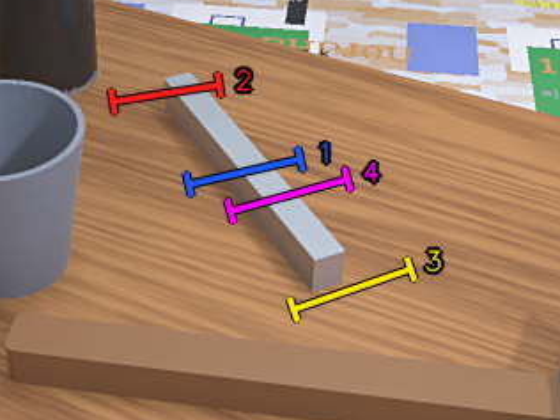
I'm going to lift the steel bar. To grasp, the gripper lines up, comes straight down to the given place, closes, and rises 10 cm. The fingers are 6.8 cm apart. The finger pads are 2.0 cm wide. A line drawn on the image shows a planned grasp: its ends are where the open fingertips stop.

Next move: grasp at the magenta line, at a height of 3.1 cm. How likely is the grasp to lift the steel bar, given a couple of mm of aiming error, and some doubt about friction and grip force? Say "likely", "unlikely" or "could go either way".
unlikely
